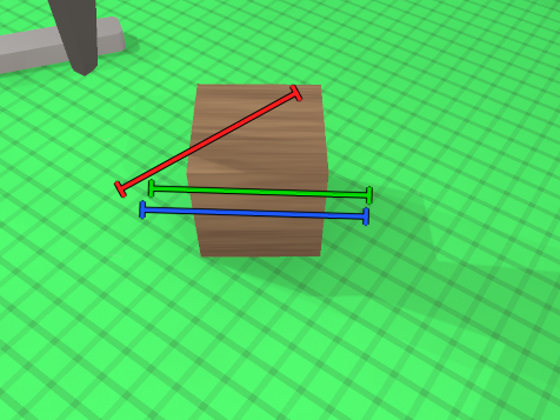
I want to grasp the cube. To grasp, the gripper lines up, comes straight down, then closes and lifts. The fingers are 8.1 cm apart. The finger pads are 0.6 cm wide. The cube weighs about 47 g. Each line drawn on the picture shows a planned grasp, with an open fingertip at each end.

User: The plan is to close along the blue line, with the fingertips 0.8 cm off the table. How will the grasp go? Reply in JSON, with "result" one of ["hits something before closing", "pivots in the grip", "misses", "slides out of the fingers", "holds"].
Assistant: {"result": "holds"}
